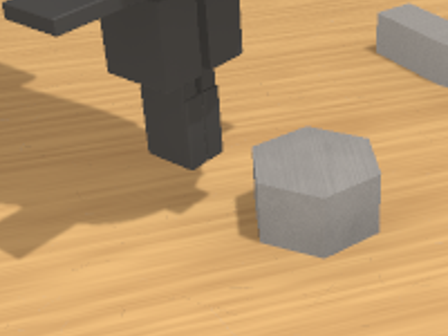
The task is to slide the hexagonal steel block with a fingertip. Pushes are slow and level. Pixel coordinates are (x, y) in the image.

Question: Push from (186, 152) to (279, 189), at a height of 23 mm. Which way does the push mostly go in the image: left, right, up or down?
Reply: right

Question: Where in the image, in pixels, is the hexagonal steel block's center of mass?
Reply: (315, 189)

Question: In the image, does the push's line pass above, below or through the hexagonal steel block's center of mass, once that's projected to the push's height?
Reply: Below it

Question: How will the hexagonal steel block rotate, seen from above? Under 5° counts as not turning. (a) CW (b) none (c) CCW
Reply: c
